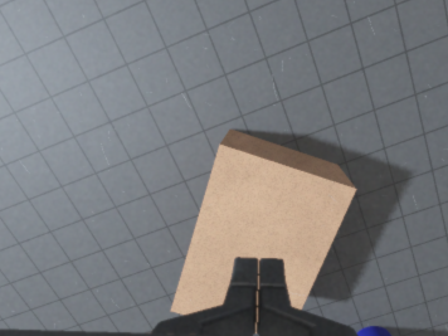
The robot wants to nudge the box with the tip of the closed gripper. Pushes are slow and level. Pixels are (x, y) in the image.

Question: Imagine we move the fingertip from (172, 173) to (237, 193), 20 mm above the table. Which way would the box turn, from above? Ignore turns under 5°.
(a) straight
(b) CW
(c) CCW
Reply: b
